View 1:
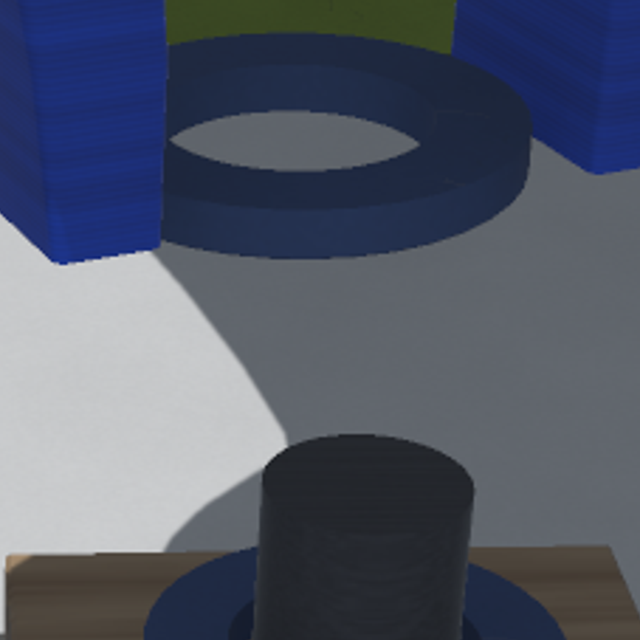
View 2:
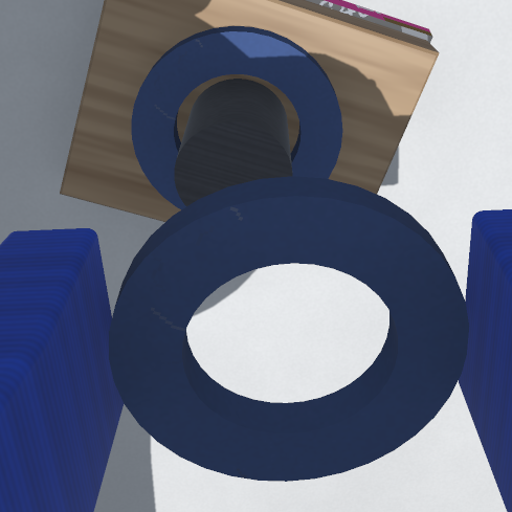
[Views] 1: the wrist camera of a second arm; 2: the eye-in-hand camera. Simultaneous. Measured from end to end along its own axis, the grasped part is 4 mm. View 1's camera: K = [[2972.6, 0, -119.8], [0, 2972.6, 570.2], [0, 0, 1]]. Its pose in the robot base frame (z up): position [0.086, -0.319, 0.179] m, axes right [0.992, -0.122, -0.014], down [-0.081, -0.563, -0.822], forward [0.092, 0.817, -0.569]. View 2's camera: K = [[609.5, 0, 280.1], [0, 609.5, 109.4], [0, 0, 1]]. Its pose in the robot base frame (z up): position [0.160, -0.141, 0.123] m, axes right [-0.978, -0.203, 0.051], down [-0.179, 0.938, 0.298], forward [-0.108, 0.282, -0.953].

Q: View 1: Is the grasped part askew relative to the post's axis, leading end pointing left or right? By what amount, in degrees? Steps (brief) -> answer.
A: Leading end at [293, 163]
10 mm back along its center line: [297, 51]
If it were straight, that would be at [299, 51]
The difference has a component of 2.3 px left
At about 12.16 px/mm, that's 2.3 / 12.16 = 0.2 mm
Its rear end leans asin(0.2 / 10) = 1° that way, so its leading end points right
Answer: Right, 1 degree
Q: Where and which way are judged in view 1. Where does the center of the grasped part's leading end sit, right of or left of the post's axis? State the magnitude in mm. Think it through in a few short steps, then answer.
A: Leading end at [293, 163], post at [367, 483]
Gap along the axis ≈ 30.5 mm
Pushed straight on, it lands at [274, 480]
Its miss has a component of 93.5 px left
Scale that way ≈ 11.26 px/mm
Offset = 93.5 / 11.26 = 8.3 mm
Answer: Left, 8.3 mm
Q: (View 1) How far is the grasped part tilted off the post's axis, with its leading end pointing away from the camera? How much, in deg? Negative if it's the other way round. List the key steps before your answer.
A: Leading end at [293, 163]
10 mm back along its center line: [297, 51]
If it were straight, that would be at [299, 51]
The difference has a component of 0.4 px closer to the camera
At about 4.28 px/mm, that's 0.4 / 4.28 = 0.1 mm
Its rear end leans asin(0.1 / 10) = 1° that way, so its leading end points farther from the camera
Answer: +1
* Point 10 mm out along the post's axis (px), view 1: [375, 383]
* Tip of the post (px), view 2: [233, 176]
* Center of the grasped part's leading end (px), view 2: [288, 326]
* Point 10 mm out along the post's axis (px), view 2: [230, 209]
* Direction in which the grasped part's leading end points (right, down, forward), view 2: [-0.05, -0.37, 0.93]
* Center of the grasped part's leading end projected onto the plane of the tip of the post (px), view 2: [281, 194]
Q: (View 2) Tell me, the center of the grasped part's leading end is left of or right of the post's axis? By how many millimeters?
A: Right, 7.7 mm
